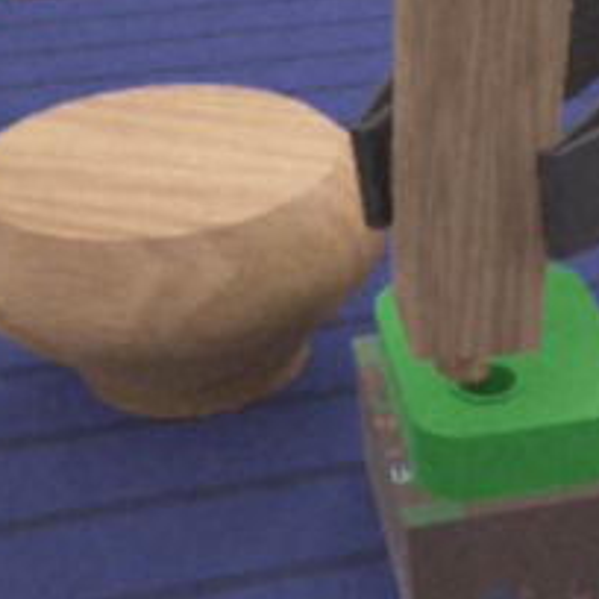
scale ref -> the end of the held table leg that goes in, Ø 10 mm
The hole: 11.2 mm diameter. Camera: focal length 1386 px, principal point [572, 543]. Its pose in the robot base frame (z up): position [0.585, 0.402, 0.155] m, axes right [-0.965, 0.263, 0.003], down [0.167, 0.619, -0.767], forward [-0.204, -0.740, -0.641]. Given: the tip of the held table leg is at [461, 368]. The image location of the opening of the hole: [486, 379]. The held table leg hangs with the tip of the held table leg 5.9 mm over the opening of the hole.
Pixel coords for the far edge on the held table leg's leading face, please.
[461, 352]
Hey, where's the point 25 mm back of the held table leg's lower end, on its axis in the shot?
[467, 245]
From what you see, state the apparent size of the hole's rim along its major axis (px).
60
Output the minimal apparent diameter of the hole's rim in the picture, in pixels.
33
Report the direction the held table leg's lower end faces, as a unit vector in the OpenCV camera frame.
[-0.09, 0.74, 0.67]
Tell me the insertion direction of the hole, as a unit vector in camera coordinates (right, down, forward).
[0.00, 0.77, 0.64]
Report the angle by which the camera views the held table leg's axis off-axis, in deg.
55
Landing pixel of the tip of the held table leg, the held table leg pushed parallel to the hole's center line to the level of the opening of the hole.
[463, 395]
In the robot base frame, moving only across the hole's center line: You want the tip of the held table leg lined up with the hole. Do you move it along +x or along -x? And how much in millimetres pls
5 mm -x
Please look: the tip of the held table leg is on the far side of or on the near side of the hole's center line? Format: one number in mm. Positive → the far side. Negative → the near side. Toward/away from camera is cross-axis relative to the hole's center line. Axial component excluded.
-5
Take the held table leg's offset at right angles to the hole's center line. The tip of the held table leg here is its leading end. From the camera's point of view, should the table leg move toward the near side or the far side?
Toward the far side.
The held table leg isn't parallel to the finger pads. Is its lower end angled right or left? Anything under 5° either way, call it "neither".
Left
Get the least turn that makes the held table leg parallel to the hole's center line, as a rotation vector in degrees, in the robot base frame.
[4, 4, 0]
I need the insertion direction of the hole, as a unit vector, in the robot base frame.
[0.00, 0.00, -1.00]
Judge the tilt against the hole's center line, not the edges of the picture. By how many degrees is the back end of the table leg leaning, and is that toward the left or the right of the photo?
5°, toward the right.
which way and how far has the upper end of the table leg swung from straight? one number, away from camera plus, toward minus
-3°
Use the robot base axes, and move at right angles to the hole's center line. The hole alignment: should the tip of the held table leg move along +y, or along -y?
-y
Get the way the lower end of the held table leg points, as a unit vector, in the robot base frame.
[0.08, -0.06, -0.99]
